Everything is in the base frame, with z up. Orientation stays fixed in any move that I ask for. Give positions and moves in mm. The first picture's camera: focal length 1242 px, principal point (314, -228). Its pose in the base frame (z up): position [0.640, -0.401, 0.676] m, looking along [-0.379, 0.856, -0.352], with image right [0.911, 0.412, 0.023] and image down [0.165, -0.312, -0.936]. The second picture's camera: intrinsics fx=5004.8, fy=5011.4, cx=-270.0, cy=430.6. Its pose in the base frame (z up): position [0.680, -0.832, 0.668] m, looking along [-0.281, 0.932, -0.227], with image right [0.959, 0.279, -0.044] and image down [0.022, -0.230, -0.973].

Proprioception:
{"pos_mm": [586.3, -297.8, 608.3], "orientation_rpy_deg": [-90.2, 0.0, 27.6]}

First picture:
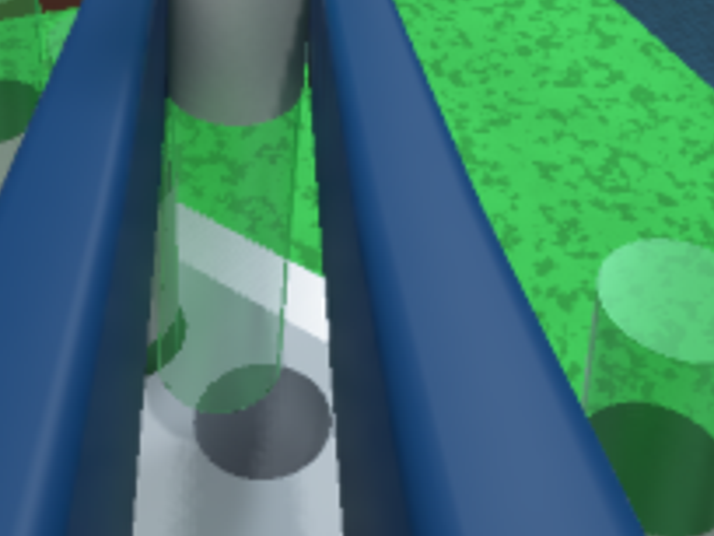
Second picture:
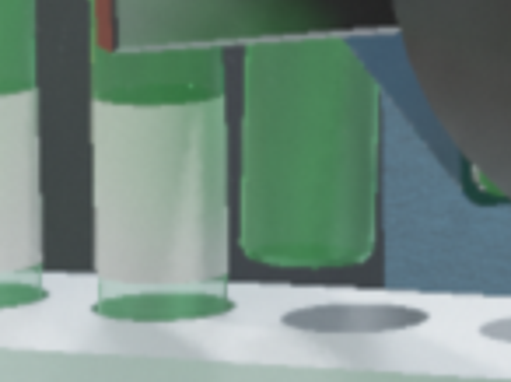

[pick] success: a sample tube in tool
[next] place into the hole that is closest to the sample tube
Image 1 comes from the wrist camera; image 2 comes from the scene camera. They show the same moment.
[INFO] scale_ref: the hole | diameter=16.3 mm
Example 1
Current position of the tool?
[586.3, -297.8, 608.3]
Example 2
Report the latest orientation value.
[-90.2, 0.0, 27.6]
